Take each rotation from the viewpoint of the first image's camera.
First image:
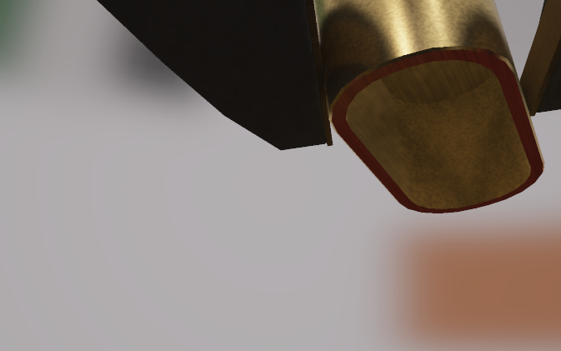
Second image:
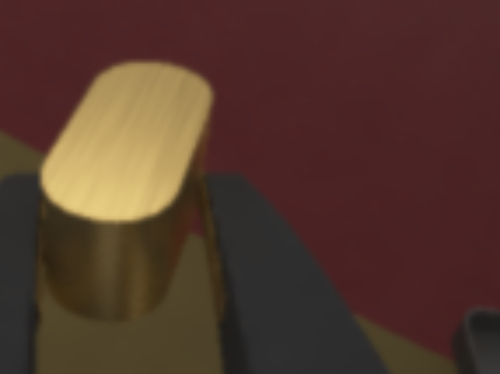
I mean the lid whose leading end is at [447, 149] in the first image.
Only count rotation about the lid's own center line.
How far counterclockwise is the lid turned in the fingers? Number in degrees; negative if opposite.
19

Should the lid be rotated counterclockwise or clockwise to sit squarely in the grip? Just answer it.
clockwise
